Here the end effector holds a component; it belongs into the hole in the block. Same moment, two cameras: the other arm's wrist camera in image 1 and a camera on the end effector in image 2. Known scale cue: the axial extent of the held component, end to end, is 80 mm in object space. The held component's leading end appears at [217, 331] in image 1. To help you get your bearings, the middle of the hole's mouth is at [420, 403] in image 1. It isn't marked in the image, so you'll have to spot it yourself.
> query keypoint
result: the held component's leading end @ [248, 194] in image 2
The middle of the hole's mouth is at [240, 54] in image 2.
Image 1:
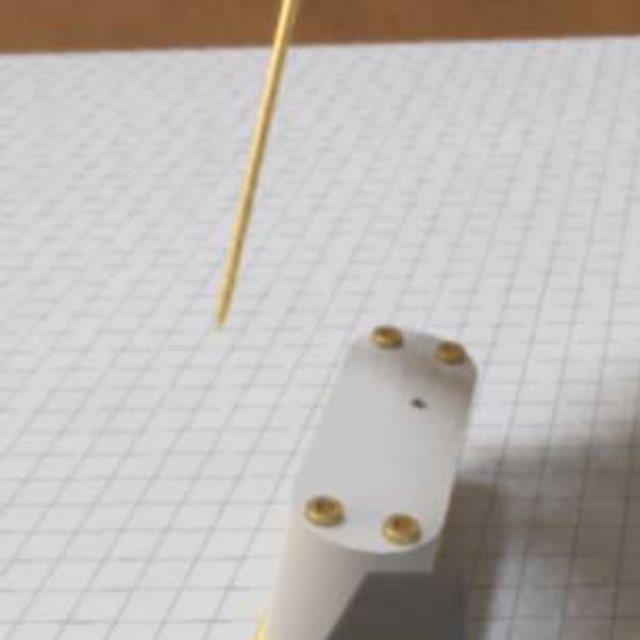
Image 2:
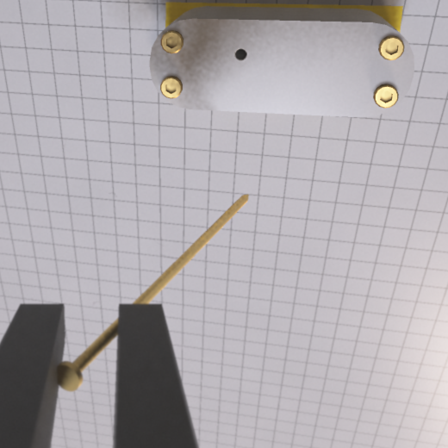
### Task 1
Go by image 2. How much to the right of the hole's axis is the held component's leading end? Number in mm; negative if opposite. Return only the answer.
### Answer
8.0
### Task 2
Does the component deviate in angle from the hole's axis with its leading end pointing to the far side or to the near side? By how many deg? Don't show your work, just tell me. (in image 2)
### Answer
2 deg to the near side
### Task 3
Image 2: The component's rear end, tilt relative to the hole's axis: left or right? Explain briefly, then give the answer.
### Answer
Leading end at [248, 194]
50 mm back along its center line: [157, 286]
If it were straight, that would be at [234, 299]
The difference has a component of 78.4 px left
At about 5.84 px/mm, that's 78.4 / 5.84 = 13.4 mm
Its rear end leans asin(13.4 / 50) = 16° that way, so its leading end points right
Final answer: left
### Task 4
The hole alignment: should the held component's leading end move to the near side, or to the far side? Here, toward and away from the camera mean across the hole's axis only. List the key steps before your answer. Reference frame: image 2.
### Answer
Image 2: leading end at [248, 194], hole at [240, 54]
Image 1: leading end at [217, 331], hole at [420, 403]
Let g be the gap along the axis, d the offset away from image 2's camera, and s the offset to the right in image 2
s ≈ 8.0 mm
In image 2 it looks 30.6 mm out along the axis: 0.17 g + 0.98 d - 0.14 s = 30.6
In image 1 it looks 4.0 mm out along the axis: 0.84 g + 0.09 d - 0.54 s = 4.0
Solving: g = 6.6 mm, d = 31.2 mm
Final answer: near side
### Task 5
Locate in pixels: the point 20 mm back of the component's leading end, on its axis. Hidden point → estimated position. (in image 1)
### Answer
[245, 205]
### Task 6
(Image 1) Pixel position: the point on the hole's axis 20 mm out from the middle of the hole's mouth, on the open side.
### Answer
[445, 296]
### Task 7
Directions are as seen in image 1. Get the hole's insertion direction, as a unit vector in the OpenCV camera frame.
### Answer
[-0.27, 0.86, 0.43]
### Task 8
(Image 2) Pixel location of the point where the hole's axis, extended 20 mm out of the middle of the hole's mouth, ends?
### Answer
[235, 70]
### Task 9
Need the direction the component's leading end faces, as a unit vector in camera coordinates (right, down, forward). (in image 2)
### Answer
[0.46, -0.28, 0.84]
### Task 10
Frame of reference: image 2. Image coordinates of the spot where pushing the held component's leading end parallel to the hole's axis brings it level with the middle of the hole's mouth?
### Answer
[249, 185]
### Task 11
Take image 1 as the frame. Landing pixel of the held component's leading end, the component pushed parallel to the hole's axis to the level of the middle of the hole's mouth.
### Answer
[211, 367]
